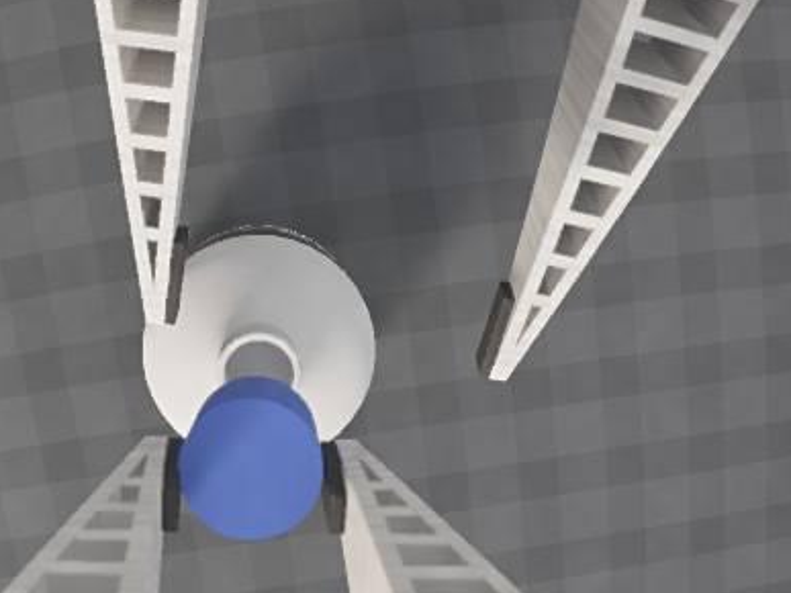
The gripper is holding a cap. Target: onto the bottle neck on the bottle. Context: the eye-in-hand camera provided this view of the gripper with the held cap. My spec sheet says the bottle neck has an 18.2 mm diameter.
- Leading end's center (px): (254, 437)
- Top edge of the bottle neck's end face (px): (259, 332)
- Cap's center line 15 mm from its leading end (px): (252, 454)
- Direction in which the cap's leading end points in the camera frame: [0.06, -0.23, 0.97]
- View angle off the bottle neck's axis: 12.3 deg

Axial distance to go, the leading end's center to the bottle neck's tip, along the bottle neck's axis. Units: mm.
Unclear when looking along the axis: about 23 to 46 mm. A look from the side would help.
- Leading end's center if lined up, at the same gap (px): (258, 421)
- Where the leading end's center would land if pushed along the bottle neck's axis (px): (255, 388)

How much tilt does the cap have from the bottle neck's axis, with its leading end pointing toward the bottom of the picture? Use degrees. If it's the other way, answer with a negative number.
+5.0

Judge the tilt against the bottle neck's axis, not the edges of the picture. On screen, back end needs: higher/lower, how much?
Lower, 5.0°

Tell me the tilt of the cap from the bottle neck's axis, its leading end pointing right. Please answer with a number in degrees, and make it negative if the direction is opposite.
+1.2

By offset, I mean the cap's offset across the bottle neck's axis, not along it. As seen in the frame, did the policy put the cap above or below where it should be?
Below
